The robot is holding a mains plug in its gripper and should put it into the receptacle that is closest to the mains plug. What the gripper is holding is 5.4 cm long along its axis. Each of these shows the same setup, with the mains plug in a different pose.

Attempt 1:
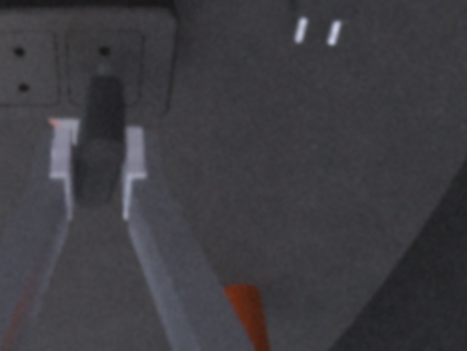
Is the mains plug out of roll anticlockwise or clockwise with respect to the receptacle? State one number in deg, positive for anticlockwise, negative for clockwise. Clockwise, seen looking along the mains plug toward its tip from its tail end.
-11
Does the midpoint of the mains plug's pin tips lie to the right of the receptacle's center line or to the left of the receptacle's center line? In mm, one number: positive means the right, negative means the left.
-2
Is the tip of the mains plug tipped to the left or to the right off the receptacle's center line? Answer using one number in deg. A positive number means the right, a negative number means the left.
1
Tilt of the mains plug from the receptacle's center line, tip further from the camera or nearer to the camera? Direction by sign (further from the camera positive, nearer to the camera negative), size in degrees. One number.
2

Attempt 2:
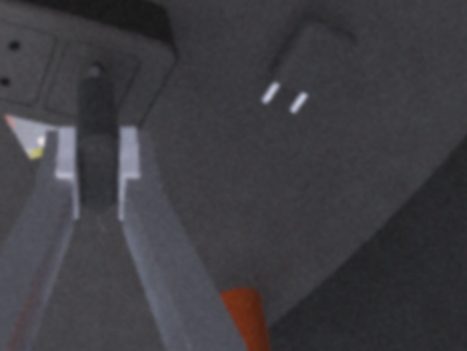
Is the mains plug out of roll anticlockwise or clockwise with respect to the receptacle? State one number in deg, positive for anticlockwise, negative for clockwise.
19
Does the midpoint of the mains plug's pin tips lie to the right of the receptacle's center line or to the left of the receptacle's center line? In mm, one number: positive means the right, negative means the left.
2
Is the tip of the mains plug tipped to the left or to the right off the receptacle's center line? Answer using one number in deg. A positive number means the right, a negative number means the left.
-2
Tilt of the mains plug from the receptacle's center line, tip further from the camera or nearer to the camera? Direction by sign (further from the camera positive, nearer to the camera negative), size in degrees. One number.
6
